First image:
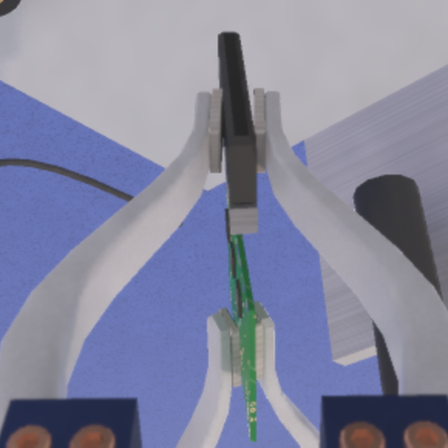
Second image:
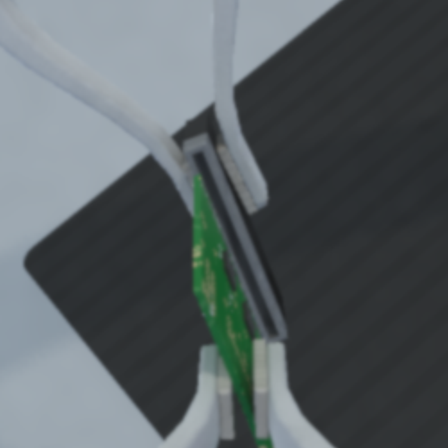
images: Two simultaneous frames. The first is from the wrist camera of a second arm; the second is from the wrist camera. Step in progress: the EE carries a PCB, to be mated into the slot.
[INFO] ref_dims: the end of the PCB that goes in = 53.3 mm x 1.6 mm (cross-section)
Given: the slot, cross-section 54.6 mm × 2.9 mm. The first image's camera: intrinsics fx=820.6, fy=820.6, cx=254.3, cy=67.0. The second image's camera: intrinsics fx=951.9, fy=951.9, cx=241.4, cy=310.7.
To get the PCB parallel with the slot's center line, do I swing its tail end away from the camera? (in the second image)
No
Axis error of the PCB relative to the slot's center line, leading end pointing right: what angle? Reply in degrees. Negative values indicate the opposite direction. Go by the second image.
-1
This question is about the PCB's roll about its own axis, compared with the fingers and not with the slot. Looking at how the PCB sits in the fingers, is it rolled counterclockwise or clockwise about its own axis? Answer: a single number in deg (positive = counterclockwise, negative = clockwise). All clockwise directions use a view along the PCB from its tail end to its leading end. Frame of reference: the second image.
15
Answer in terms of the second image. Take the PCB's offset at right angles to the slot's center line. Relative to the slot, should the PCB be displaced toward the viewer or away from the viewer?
Away from the viewer
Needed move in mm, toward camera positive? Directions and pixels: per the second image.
-3 mm
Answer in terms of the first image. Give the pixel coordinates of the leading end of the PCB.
[238, 232]
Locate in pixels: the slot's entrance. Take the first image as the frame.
[236, 163]
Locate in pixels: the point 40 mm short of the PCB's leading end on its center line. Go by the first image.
[241, 342]
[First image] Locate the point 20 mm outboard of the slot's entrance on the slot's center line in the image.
[238, 229]
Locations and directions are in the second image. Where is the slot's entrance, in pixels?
[237, 250]
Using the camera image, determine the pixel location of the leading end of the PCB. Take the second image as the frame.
[234, 274]
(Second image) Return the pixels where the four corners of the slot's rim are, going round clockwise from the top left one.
[191, 154], [202, 150], [279, 335], [269, 339]
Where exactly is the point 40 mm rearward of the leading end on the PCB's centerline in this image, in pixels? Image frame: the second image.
[242, 380]
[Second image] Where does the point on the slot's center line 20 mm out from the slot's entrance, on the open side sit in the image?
[239, 287]
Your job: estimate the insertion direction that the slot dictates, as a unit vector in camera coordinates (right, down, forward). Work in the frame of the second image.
[-0.02, -0.49, 0.87]
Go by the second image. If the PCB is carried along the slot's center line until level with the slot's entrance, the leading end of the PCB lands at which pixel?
[233, 240]
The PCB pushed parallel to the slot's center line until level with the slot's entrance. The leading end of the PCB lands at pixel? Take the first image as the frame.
[237, 170]
